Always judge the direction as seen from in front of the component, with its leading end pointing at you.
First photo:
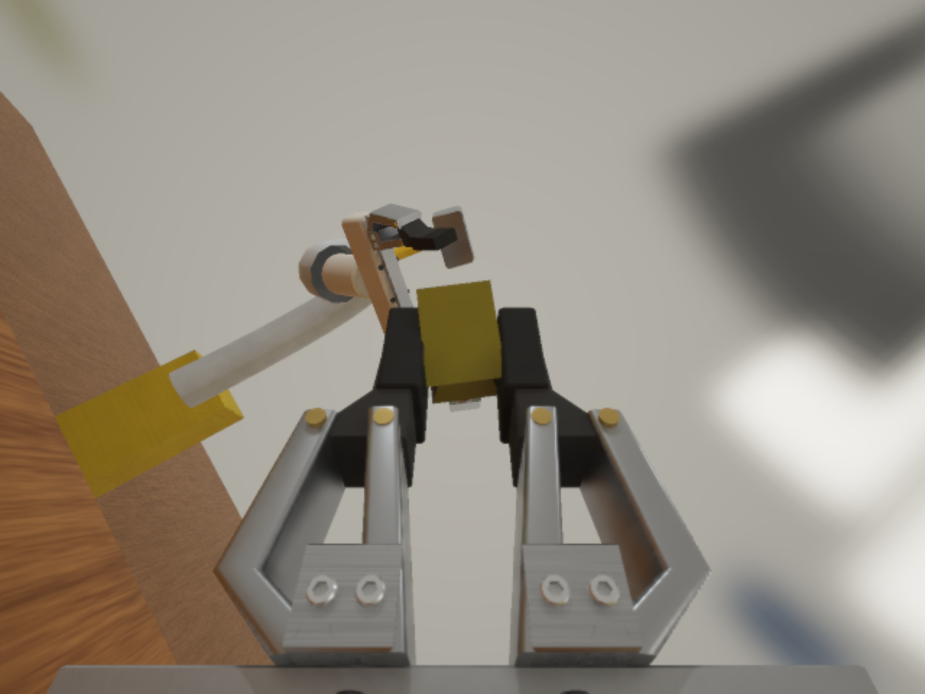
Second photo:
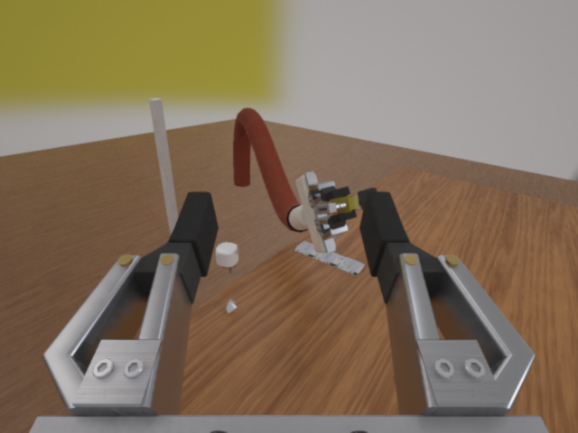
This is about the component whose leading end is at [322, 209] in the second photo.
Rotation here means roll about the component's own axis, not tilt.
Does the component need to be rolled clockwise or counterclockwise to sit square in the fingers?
Counterclockwise
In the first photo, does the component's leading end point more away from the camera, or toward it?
Away
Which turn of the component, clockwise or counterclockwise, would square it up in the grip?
Counterclockwise
